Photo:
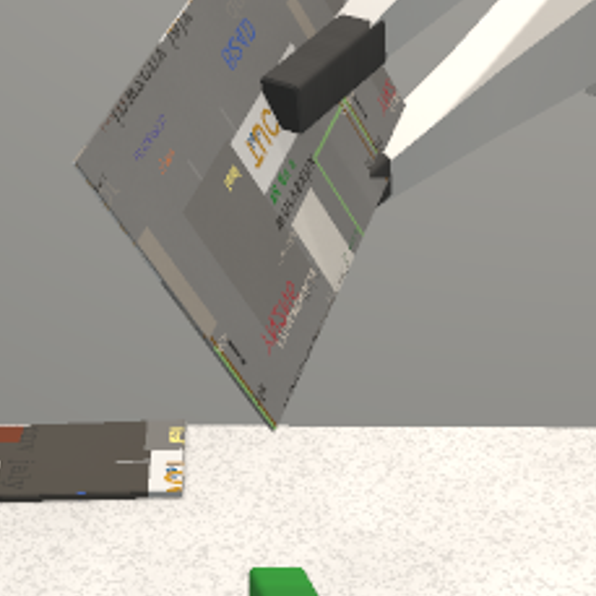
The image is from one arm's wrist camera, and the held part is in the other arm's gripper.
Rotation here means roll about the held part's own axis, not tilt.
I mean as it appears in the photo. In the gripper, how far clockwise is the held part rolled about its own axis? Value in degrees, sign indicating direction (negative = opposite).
-26
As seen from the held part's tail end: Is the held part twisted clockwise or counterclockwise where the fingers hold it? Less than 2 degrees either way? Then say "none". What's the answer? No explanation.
Clockwise
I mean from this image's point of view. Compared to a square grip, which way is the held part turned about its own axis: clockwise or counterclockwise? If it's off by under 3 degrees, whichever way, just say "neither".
Counterclockwise
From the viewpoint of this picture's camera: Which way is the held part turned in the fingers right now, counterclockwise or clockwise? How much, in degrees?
26 degrees counterclockwise
